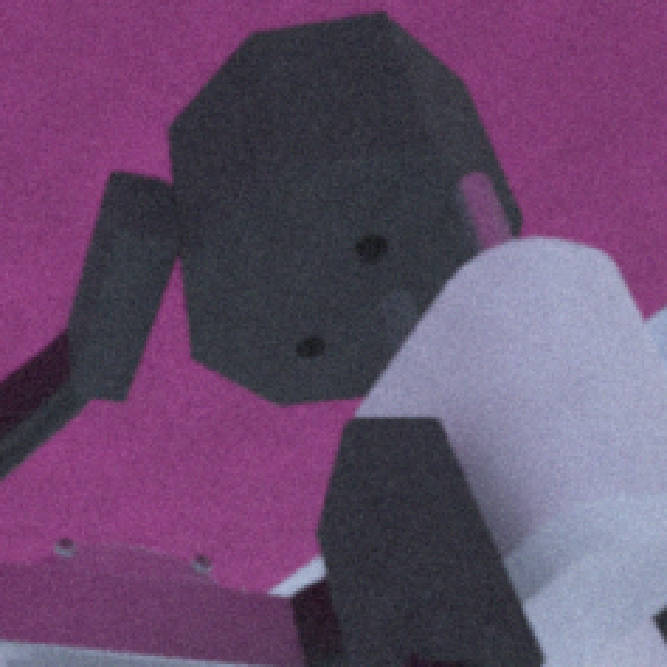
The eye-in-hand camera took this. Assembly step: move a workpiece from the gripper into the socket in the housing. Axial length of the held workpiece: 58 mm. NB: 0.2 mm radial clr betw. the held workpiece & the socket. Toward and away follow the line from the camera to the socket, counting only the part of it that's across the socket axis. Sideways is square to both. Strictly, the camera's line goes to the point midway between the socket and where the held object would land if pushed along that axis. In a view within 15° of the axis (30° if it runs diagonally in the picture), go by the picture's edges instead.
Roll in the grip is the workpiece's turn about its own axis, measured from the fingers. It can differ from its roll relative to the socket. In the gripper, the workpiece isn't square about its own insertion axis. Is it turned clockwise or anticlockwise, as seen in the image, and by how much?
clockwise, 13°
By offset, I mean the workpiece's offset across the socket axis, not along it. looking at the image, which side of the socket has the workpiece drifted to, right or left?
right
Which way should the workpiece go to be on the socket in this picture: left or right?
left
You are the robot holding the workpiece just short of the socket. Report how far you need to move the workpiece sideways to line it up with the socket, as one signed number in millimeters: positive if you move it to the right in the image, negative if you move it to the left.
-13.2 mm
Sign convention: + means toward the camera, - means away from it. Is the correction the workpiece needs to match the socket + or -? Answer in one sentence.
The correction is -.
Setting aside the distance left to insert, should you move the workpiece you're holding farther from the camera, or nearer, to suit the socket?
Farther
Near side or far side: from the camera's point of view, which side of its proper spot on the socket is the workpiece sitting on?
Near side
